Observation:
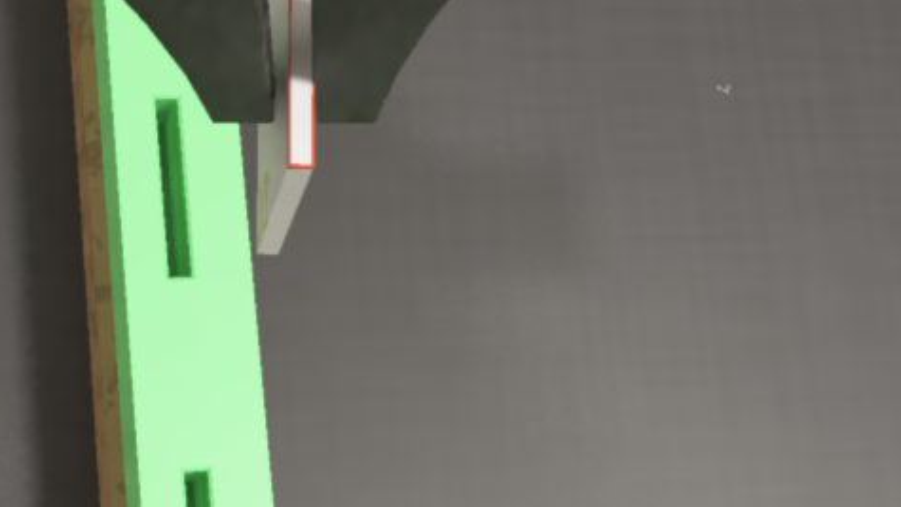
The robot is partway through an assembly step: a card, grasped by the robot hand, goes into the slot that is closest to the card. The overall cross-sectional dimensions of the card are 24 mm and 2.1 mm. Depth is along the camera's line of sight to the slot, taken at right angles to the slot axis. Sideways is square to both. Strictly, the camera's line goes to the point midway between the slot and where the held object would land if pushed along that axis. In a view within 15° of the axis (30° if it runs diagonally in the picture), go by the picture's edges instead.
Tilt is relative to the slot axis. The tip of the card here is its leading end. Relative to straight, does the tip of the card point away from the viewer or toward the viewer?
away

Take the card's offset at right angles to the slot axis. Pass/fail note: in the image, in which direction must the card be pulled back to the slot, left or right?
Left

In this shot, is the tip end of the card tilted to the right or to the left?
It's tilted to the right.

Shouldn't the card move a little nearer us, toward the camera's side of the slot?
No

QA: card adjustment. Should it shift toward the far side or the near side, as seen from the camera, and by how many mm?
Far side, 10.4 mm

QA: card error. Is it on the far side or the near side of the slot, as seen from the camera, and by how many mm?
Near side, 10.4 mm

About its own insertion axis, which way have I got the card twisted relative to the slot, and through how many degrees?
Clockwise, through 6 degrees.
